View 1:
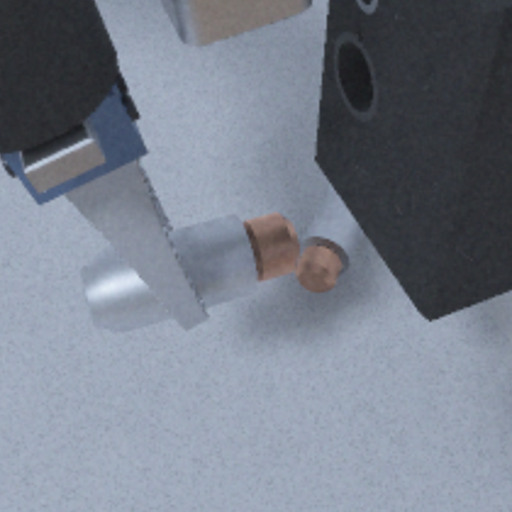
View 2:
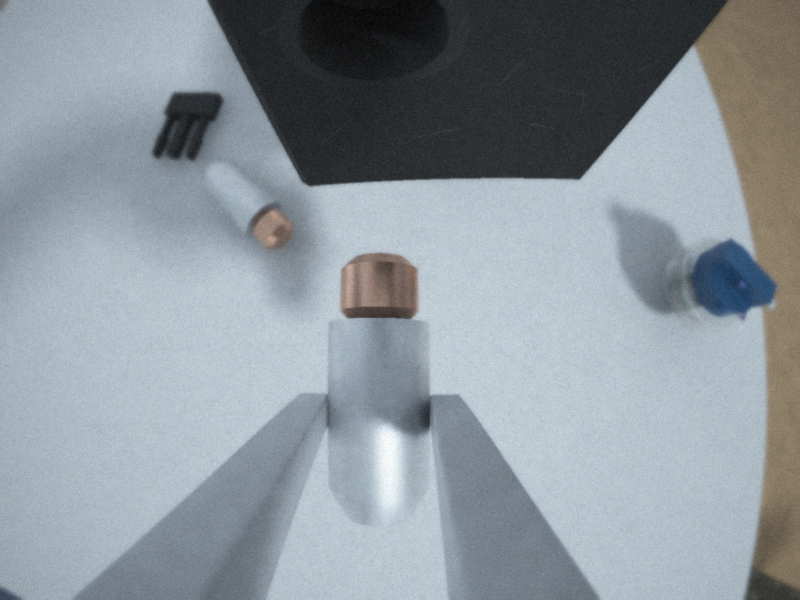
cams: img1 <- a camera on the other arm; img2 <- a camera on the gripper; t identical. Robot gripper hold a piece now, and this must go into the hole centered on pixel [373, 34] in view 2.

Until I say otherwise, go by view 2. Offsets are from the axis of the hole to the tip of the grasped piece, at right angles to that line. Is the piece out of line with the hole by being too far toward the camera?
No
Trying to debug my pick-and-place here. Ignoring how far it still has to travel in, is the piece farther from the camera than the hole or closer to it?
Farther
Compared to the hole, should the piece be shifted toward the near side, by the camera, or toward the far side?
Toward the near side, 55 mm.
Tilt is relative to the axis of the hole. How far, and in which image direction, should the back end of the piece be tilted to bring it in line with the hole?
3° to the right
